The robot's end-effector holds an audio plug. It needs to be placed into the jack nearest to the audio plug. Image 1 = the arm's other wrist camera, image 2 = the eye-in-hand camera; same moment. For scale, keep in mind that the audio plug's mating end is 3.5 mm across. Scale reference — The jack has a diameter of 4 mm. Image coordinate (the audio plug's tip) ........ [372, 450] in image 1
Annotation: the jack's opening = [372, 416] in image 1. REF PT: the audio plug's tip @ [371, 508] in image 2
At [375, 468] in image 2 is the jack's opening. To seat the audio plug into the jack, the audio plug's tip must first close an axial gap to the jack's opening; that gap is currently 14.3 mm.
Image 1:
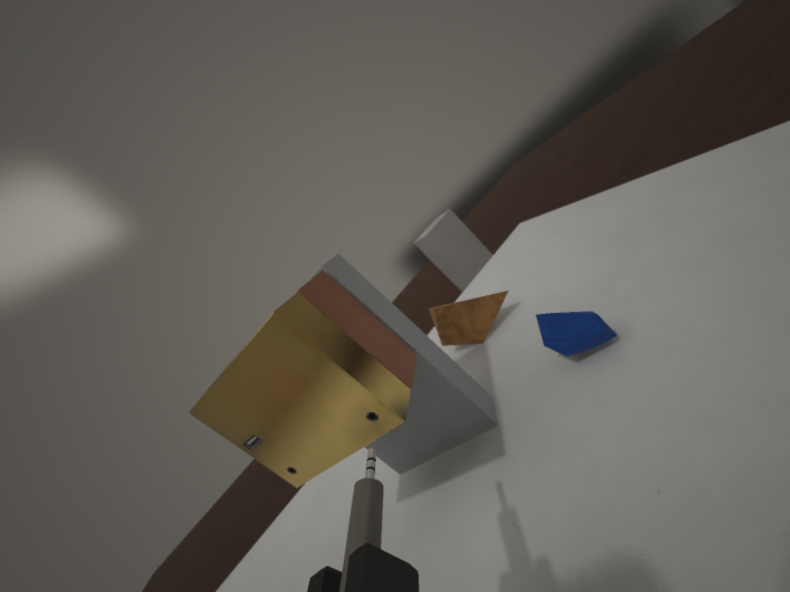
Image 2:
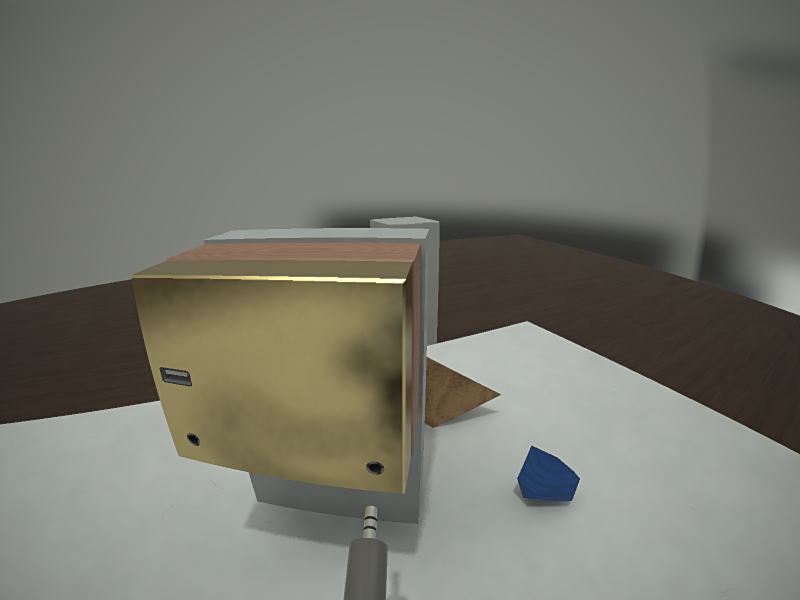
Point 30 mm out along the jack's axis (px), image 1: [352, 487]
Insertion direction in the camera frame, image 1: [0.16, -0.41, 0.90]
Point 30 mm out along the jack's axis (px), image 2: [356, 540]
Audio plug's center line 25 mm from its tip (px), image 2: [366, 581]
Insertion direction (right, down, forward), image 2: [0.12, -0.31, 0.94]
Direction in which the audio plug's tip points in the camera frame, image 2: [0.01, -0.41, 0.91]
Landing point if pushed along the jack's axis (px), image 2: [379, 476]
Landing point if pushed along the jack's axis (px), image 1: [379, 420]
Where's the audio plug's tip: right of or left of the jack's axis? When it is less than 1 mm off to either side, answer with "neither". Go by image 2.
Right
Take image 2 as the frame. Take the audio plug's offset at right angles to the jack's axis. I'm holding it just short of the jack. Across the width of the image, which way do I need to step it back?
To the left.
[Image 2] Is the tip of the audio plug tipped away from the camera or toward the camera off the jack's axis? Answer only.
Toward
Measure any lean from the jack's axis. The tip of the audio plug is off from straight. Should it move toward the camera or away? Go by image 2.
away
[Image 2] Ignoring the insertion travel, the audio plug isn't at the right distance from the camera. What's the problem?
It's too far from the camera.
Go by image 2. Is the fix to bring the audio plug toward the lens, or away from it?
Toward the lens, 3 mm.
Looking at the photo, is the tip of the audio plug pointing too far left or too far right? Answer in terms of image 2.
It's pointing too far left.
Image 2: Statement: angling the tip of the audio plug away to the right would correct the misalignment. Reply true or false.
true
